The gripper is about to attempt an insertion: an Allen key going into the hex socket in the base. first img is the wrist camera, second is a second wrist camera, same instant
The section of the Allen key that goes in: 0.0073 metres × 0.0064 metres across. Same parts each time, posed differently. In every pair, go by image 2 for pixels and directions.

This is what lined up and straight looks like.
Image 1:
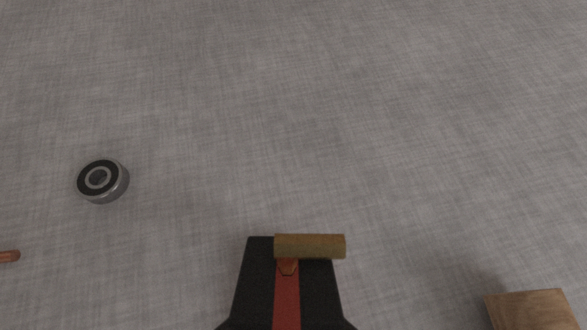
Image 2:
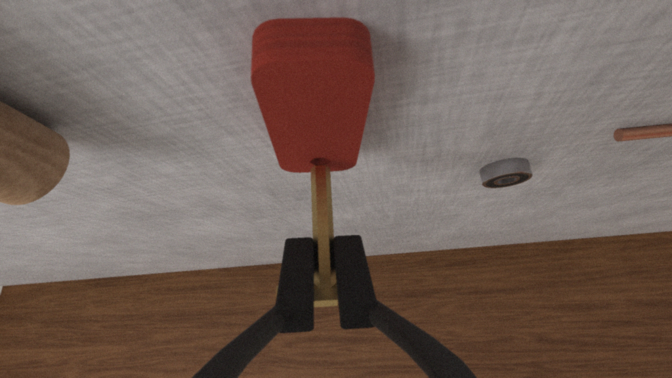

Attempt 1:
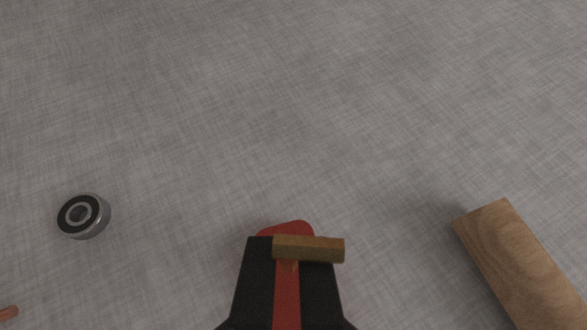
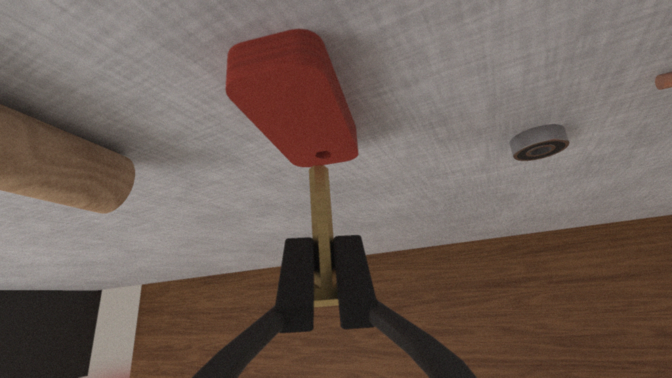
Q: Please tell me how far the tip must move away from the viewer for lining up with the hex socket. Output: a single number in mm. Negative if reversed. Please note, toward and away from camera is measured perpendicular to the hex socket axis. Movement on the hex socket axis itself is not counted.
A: 10.5
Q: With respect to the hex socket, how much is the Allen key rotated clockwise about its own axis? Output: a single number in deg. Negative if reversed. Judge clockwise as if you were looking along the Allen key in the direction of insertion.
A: 19
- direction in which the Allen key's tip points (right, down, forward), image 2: [-0.08, -0.94, 0.34]

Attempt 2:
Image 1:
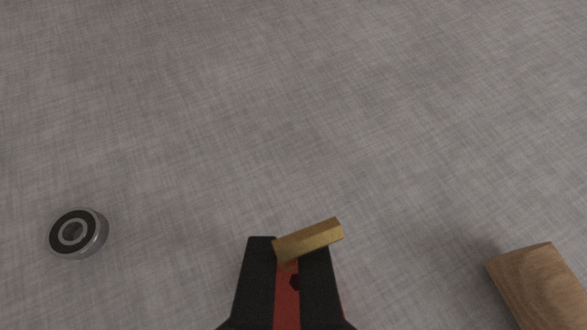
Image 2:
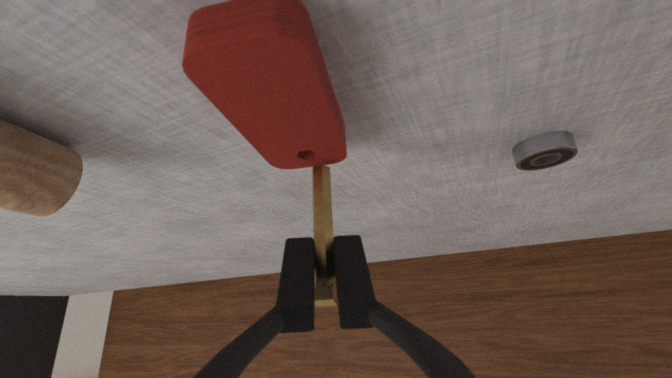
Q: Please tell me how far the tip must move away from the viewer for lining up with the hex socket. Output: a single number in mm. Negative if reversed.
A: -6.3
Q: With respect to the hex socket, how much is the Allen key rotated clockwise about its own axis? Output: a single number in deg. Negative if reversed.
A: -9
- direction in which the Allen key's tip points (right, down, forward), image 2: [-0.05, -0.93, 0.36]
